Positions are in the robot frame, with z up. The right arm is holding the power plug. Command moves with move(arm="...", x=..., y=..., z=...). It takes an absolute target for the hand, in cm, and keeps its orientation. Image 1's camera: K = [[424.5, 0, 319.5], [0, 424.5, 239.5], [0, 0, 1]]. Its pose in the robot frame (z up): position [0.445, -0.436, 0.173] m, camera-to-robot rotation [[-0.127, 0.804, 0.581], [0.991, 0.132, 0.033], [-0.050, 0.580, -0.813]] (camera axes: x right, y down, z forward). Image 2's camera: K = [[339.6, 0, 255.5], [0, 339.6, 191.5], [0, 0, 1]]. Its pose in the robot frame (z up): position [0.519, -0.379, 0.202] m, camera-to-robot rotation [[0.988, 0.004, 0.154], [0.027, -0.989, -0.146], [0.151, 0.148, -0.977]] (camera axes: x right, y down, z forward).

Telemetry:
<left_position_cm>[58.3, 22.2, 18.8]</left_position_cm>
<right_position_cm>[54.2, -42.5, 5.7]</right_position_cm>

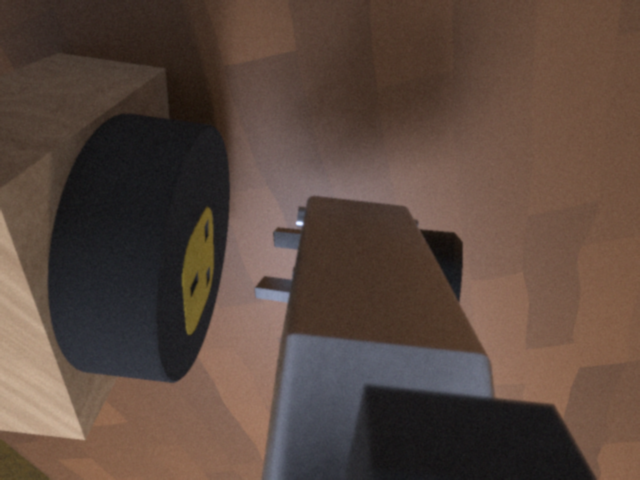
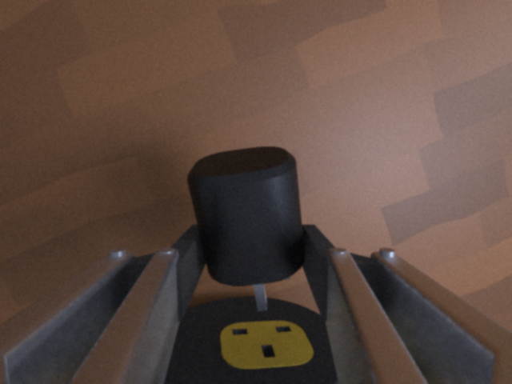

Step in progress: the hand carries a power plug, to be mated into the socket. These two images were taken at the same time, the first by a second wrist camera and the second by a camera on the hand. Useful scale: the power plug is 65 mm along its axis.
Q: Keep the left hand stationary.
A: move(arm="left", x=58.3, y=22.2, z=18.8)
